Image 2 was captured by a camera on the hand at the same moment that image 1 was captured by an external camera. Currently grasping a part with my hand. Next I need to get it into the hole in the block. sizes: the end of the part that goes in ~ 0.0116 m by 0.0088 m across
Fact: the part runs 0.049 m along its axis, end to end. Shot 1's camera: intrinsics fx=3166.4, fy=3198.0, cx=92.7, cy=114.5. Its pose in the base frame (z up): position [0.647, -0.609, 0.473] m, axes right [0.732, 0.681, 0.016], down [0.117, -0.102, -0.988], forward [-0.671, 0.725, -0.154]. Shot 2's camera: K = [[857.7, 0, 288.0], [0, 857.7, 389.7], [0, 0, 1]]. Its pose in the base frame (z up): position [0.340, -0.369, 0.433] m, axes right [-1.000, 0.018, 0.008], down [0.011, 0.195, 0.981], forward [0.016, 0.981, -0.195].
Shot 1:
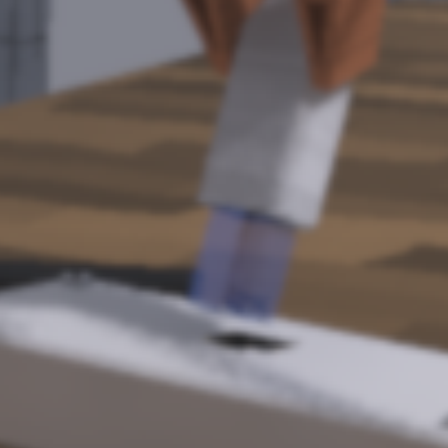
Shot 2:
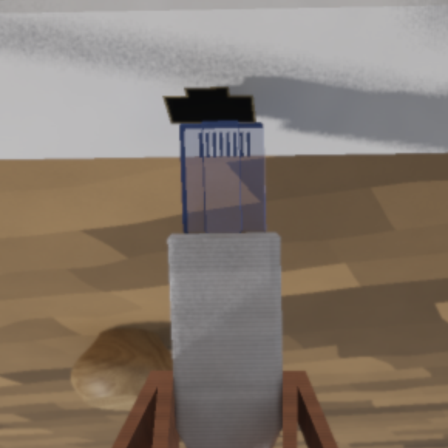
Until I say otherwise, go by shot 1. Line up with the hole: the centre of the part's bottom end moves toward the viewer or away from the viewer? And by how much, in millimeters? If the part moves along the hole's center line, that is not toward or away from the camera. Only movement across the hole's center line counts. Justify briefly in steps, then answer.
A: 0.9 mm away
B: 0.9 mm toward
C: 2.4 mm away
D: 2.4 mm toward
Shot 1: tip at (229, 314), hole at (251, 341)
Shot 2: tip at (222, 125), hole at (210, 109)
Let g be the gap along the axis, d the offset away from shot 1's camera, and s the offset to the right in shot 1
s ≈ -3.4 mm
In shot 1 it looks 3.8 mm out along the axis: 0.98 g + 0.22 d = 3.8
In shot 2 it looks 1.7 mm across the axis (right is positive): 0.72 d - 0.69 s = 1.7
Solving: g = 4.1 mm, d = -0.9 mm
Final answer: A
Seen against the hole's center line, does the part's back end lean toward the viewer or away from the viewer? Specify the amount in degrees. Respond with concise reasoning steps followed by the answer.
If it were straight, the part would be seen about 78° from end-on
It's seen about 94° from end-on
Its back end leans 94 - 78 = 16° away from the viewer, so its tip points toward the viewer
Final answer: Away, 16 deg
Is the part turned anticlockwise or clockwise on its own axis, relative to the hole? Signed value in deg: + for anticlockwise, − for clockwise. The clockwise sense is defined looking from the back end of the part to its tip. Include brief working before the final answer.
Across its tip, its midline runs from (200, 308) to (258, 320)
Matched to the hole, that would run from (199, 308) to (259, 320)
So it's rolled about 1° clockwise
Final answer: -1
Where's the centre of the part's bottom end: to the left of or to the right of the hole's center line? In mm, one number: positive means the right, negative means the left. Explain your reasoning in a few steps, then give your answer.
Tip at (229, 314), hole at (251, 341)
Gap along the axis ≈ 4.1 mm
Pushed straight in, it lands at (228, 342)
Its miss has a component of 22.9 px to the left
Scale that way ≈ 6.74 px/mm
Offset = 22.9 / 6.74 = 3.4 mm
Final answer: -3.4
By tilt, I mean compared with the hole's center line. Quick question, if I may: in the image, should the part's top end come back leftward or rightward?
It should come back 13° leftward.
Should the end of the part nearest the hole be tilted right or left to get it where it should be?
right
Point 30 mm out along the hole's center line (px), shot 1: (256, 140)
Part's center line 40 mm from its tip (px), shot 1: (297, 54)
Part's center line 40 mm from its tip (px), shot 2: (230, 403)
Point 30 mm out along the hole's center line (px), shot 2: (208, 307)
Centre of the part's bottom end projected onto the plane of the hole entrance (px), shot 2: (222, 99)
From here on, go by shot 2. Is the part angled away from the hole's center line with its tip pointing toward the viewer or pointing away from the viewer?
Toward
